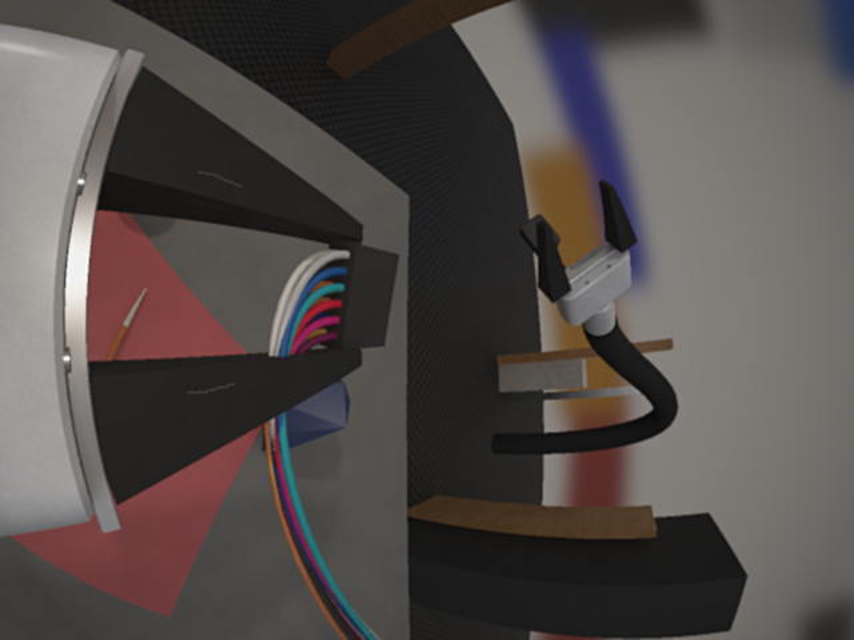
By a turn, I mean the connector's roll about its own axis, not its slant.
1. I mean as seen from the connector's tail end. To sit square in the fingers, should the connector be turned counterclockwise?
Yes

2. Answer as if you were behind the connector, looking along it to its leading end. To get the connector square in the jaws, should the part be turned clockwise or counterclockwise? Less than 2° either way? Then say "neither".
Counterclockwise

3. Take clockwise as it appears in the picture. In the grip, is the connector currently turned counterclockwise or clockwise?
Clockwise

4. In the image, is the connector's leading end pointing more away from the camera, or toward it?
Away
